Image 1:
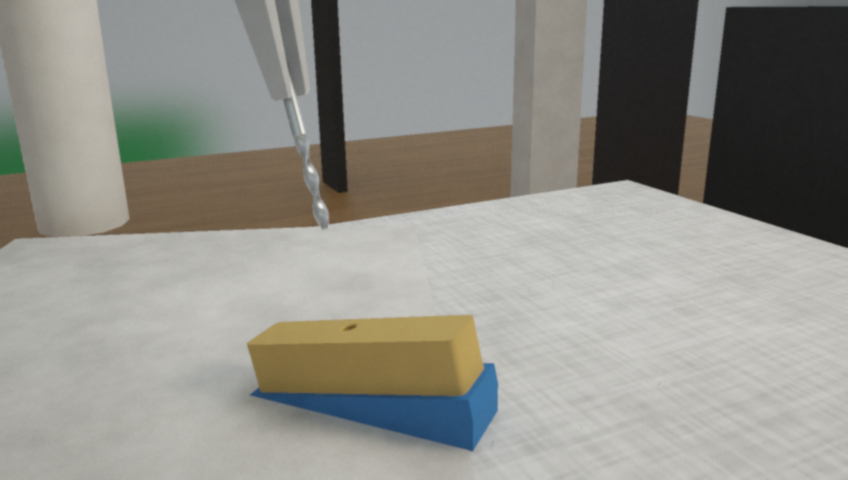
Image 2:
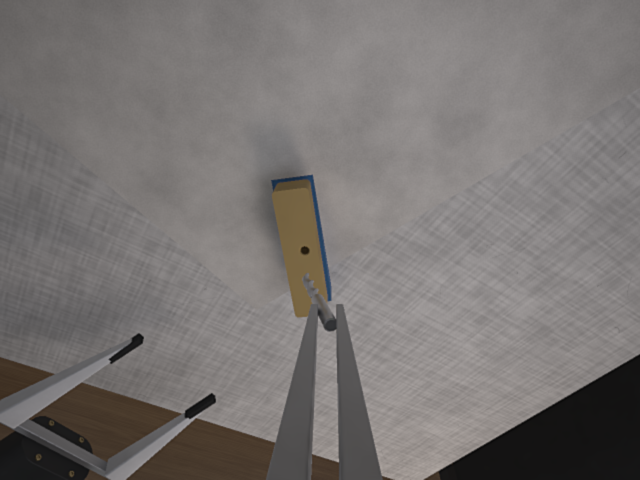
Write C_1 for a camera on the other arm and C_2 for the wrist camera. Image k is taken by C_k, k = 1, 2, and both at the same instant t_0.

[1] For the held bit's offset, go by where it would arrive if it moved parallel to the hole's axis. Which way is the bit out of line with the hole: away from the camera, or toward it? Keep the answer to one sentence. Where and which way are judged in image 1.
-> It is out of line away from the camera.
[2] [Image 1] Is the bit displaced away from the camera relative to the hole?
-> Yes
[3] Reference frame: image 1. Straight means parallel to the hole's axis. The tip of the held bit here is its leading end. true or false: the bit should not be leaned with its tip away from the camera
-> false
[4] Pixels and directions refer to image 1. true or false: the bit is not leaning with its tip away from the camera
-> true
